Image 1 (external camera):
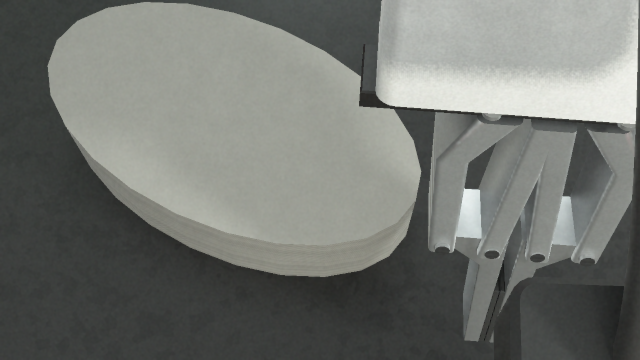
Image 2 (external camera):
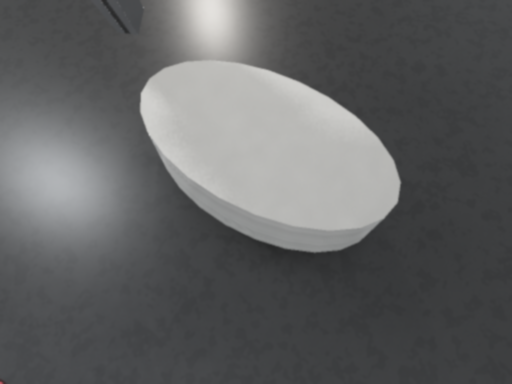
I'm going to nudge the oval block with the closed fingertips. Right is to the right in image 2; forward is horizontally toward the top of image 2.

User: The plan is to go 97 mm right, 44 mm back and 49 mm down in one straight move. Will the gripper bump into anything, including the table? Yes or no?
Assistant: Yes
